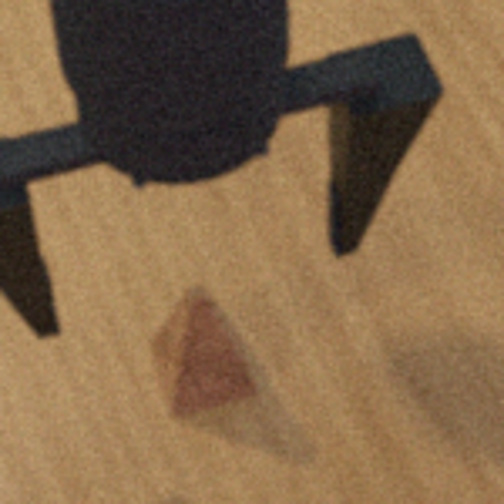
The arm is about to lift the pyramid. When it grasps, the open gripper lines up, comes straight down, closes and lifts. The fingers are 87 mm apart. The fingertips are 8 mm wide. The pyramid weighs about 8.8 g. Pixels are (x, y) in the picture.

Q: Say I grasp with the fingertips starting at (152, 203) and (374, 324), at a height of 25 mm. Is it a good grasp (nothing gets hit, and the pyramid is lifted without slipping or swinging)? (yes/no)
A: no
